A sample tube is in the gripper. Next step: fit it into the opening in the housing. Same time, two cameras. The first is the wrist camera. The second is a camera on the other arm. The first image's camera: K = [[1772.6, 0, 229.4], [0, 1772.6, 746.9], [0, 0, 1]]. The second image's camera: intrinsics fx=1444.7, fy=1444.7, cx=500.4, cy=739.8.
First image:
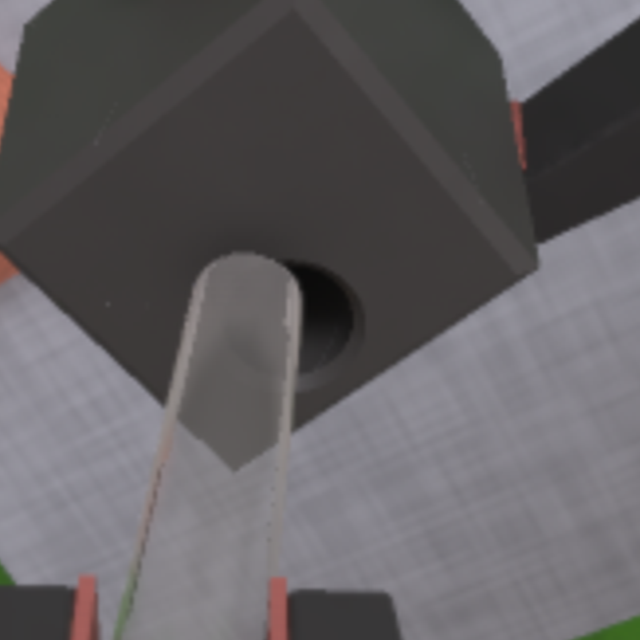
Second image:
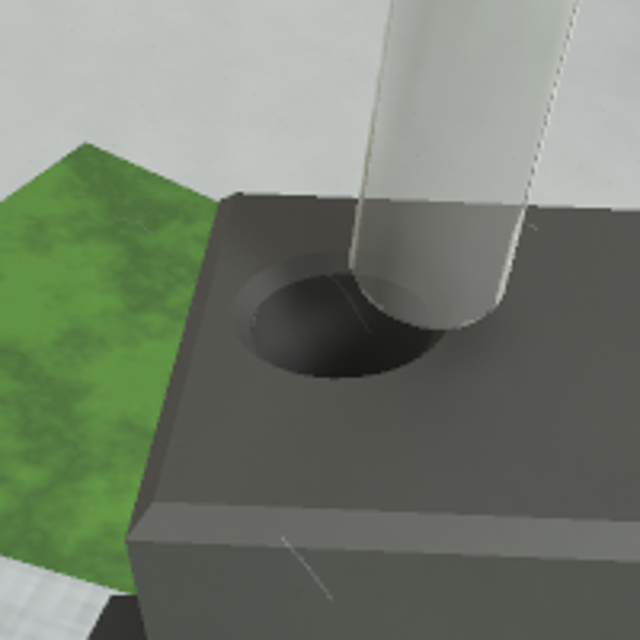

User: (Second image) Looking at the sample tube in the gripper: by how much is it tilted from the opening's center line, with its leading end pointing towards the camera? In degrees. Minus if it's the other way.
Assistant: -6
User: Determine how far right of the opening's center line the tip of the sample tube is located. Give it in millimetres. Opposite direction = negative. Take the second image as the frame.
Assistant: 6.4
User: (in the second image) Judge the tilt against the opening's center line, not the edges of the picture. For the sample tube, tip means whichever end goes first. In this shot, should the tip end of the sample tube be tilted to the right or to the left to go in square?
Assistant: It should be tilted to the right.
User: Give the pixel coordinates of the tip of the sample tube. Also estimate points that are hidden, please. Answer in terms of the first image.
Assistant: (246, 304)
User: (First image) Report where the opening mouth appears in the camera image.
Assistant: (288, 328)
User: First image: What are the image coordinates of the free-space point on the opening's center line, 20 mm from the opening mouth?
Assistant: (289, 445)
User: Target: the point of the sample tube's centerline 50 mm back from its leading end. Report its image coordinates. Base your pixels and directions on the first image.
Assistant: (207, 546)
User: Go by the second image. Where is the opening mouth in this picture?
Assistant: (341, 311)
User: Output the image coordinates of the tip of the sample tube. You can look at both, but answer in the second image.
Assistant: (426, 281)
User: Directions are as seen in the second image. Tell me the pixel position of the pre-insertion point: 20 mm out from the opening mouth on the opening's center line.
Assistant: (324, 43)
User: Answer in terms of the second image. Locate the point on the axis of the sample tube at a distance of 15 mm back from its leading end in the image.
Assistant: (464, 96)
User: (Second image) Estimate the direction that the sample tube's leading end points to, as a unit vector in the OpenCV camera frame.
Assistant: [-0.21, 0.55, 0.81]
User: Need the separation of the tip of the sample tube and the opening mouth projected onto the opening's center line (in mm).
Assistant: 2.7 mm
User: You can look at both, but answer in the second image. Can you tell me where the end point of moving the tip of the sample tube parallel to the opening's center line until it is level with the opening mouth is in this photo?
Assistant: (426, 313)
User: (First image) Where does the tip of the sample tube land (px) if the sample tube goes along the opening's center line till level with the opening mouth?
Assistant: (247, 289)
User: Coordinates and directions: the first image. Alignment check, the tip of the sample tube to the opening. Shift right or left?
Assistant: right
